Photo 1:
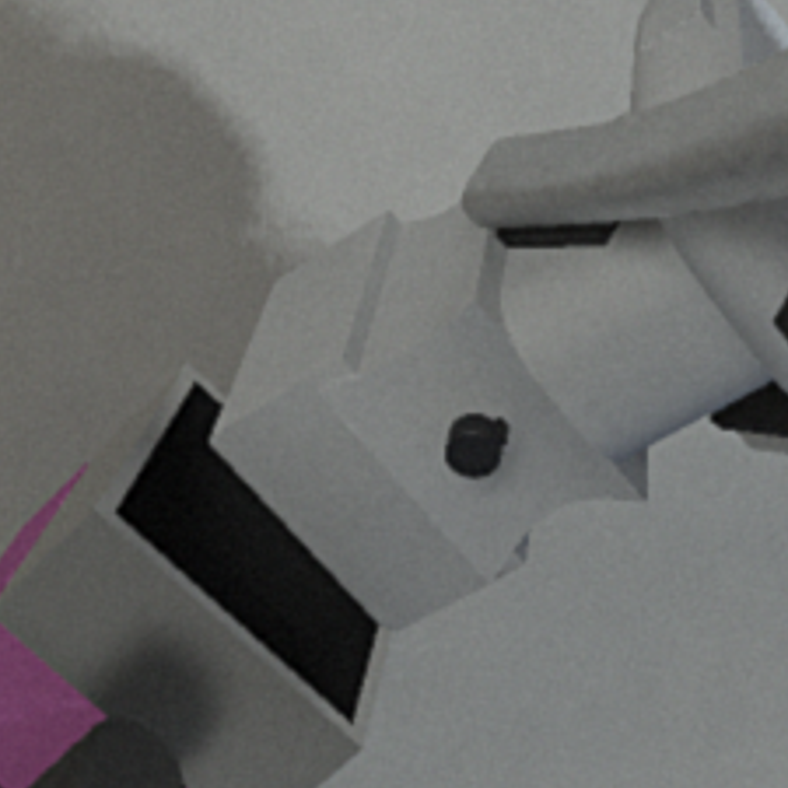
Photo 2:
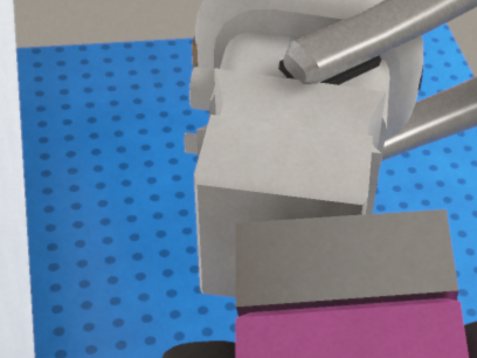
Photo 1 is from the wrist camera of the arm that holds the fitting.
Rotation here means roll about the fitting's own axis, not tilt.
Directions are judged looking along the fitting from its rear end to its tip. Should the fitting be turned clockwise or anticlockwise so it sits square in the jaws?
anticlockwise
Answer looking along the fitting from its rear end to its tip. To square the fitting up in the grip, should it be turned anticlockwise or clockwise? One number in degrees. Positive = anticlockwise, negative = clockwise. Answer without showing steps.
7
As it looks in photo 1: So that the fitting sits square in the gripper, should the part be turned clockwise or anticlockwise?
anticlockwise
